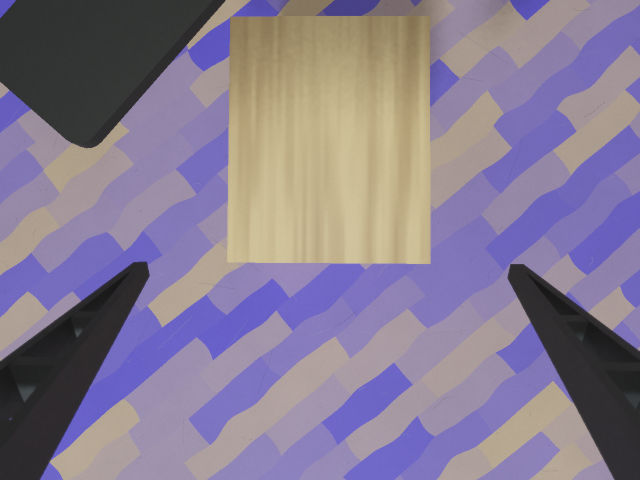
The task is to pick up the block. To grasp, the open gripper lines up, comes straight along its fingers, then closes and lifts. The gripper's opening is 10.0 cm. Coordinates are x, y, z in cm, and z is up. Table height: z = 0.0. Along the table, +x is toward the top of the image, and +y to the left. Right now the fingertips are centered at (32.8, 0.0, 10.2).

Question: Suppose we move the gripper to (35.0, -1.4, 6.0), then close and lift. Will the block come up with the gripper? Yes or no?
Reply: Yes
